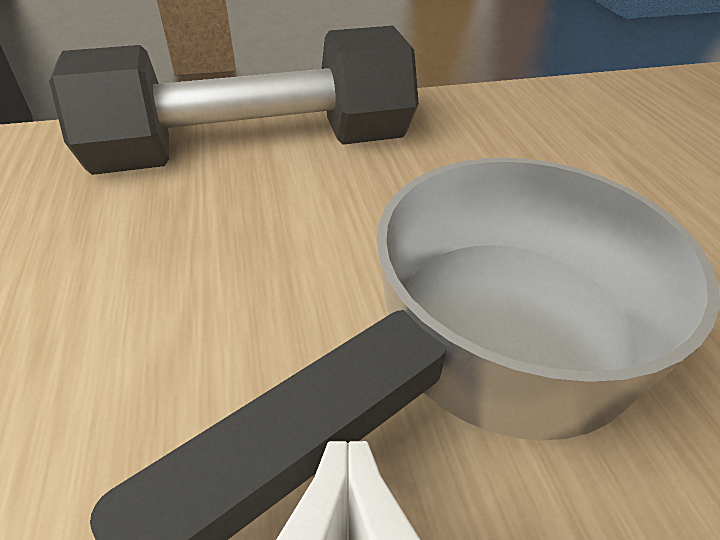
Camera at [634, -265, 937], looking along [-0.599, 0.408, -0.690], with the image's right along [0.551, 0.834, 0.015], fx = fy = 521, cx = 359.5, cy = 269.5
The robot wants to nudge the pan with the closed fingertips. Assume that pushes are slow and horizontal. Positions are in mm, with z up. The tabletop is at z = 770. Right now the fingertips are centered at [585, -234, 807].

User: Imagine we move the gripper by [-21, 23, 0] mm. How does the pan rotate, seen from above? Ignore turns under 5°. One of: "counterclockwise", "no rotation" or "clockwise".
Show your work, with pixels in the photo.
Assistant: The push goes from [348, 484] to [376, 383].
In the photo, it goes mostly up.
The center of mass is at [507, 308]. Projected to the push's height, it's at [519, 271].
The push's line passes left of the center of mass.
Pushing up, left of the center of mass, turns it clockwise.
Answer: clockwise
